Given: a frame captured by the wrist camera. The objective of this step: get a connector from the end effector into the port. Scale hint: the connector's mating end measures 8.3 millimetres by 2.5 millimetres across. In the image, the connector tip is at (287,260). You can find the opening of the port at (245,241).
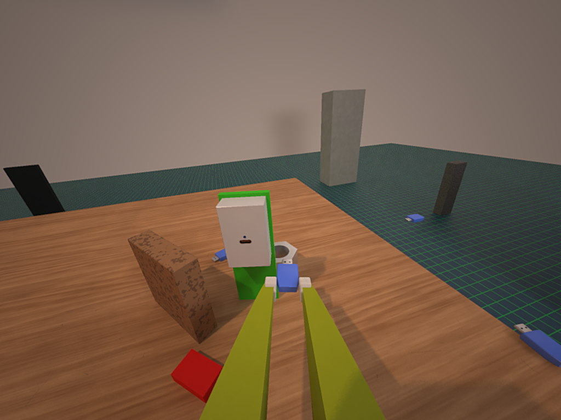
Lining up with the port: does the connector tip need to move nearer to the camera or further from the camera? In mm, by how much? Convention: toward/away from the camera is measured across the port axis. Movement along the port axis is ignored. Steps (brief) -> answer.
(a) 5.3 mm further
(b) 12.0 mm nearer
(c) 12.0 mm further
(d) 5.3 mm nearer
Tip at (287,260), port at (245,241)
Gap along the axis ≈ 1.2 mm
Pushed straight in, it lands at (287,259)
Its miss has a component of 12.8 px further from the camera
Scale that way ≈ 1.07 px/mm
Offset = 12.8 / 1.07 = 12.0 mm
Final answer: b
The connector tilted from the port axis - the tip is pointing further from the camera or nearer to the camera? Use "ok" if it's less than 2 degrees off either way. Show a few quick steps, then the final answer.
If it were straight, the connector would be seen about 39° from end-on
It's seen about 43° from end-on
Its back end leans 43 - 39 = 4° further from the camera, so its tip points nearer to the camera
Final answer: nearer
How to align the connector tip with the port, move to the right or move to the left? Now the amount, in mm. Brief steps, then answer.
Tip at (287,260), port at (245,241)
Gap along the axis ≈ 1.2 mm
Pushed straight in, it lands at (287,259)
Its miss has a component of 43.5 px to the right
Scale that way ≈ 1.31 px/mm
Offset = 43.5 / 1.31 = 33.2 mm
Final answer: left, 33.2 mm
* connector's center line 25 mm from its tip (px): (287,286)
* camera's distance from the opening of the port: 15.6 cm
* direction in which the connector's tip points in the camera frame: [0.02, -0.49, 0.87]
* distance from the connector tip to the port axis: 35.4 mm
